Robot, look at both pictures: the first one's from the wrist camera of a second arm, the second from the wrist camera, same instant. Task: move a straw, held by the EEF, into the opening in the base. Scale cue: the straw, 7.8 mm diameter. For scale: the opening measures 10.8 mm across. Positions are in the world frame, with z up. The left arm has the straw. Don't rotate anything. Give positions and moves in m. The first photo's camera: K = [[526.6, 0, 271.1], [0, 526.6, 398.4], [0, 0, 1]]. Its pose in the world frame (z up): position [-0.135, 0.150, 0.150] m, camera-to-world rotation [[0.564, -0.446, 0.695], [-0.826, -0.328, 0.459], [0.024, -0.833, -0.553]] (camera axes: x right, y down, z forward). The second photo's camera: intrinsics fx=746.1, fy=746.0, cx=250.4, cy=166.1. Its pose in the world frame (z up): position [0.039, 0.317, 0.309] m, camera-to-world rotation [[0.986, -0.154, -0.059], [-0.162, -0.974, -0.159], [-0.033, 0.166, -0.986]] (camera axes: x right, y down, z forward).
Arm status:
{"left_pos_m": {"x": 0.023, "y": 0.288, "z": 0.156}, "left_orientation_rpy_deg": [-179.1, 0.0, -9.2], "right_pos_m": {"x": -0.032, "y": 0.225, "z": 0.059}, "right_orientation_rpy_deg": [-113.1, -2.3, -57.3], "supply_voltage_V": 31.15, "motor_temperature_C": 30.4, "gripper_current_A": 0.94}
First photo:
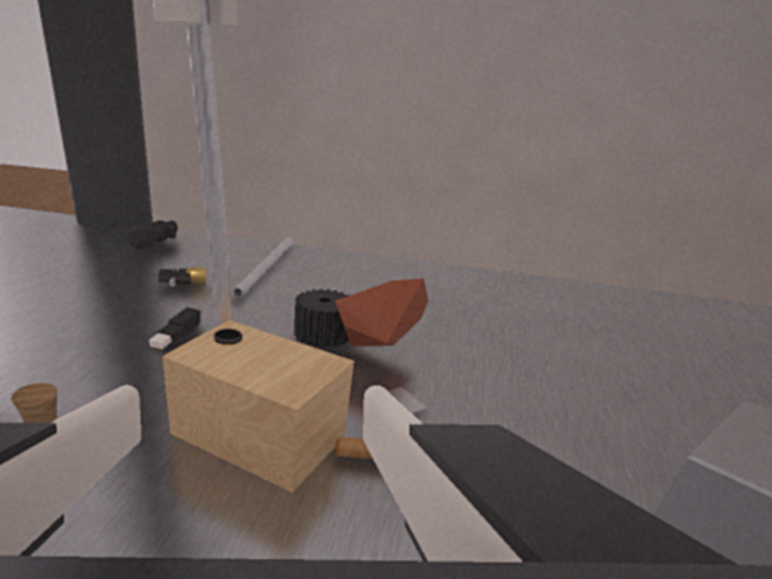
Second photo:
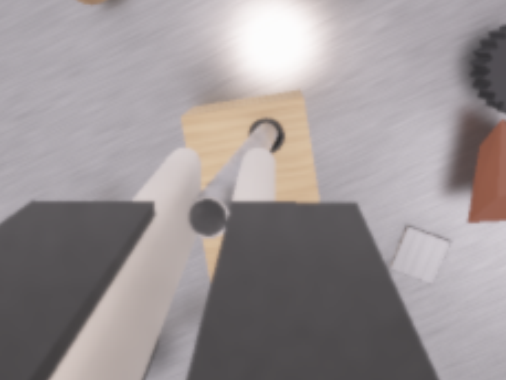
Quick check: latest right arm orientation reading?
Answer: [-113.1, -2.3, -57.3]

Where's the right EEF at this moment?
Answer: {"x": -0.032, "y": 0.225, "z": 0.059}

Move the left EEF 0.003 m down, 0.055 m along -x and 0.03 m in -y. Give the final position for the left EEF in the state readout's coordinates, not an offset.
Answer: {"x": -0.032, "y": 0.258, "z": 0.153}
